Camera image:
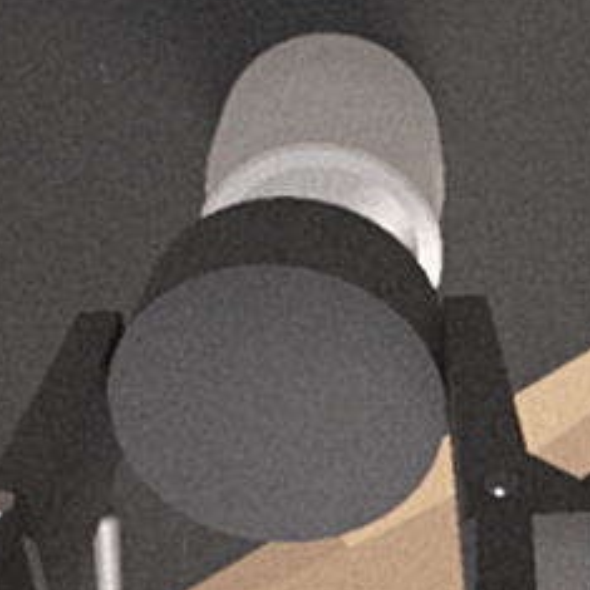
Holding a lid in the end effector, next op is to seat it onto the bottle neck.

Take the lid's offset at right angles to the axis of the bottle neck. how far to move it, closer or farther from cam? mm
farther, 1.2 mm
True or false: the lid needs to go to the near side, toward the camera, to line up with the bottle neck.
False
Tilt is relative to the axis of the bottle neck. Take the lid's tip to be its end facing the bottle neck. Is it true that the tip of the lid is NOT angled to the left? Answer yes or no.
yes
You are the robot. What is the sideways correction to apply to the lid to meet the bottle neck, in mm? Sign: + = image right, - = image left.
+3.3 mm
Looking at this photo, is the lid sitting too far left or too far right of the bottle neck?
It's sitting too far left.
